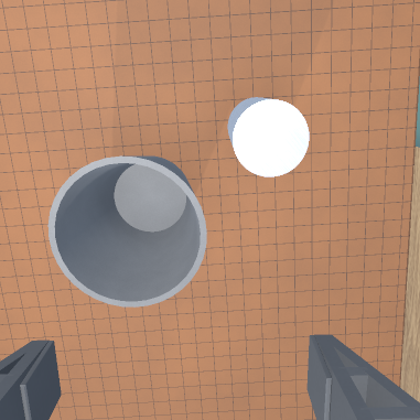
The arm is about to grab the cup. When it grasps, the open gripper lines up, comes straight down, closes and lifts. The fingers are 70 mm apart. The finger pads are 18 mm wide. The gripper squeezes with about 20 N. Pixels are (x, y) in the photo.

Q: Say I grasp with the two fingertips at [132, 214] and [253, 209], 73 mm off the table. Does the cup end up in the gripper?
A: Yes.
